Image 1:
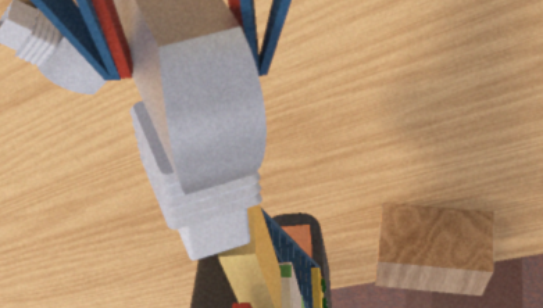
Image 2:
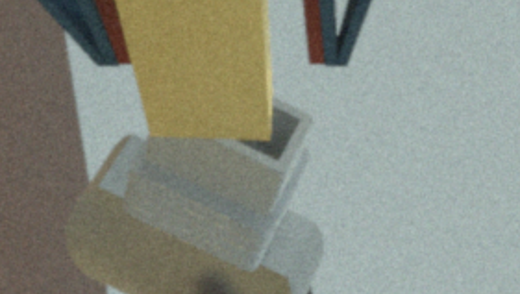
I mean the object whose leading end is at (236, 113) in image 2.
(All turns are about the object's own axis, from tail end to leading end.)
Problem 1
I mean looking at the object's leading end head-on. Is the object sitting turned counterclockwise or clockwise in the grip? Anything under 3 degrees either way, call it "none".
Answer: Clockwise
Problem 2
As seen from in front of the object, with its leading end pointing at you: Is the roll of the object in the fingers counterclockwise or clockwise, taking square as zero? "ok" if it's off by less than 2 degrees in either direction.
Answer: Clockwise
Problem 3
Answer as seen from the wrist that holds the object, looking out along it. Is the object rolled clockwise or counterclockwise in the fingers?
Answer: Counterclockwise
